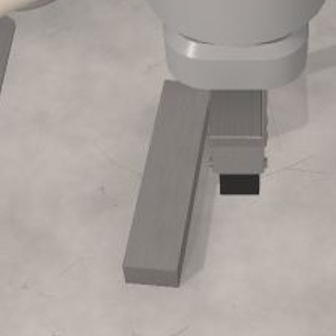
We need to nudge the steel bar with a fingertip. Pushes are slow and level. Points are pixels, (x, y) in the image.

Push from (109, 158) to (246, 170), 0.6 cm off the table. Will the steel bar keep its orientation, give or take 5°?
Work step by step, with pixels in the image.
In the image, it goes mostly right.
The center of mass is at (171, 176).
The push's line passes above the center of mass.
Pushing right, above the center of mass, turns it clockwise.
Answer: No
